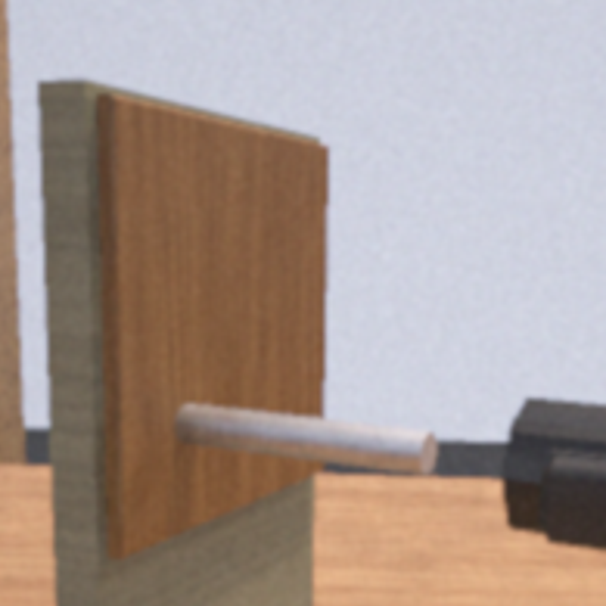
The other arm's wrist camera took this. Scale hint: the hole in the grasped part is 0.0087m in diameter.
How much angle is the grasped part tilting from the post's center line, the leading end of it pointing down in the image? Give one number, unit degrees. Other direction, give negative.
0
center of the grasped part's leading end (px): (521, 463)
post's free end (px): (428, 453)
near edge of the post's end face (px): (421, 452)
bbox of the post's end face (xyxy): [420, 431, 436, 474]
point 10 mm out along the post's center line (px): (478, 459)
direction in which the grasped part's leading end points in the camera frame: [-0.93, -0.10, 0.34]
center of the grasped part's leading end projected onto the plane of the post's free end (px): (429, 452)
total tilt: 0 degrees
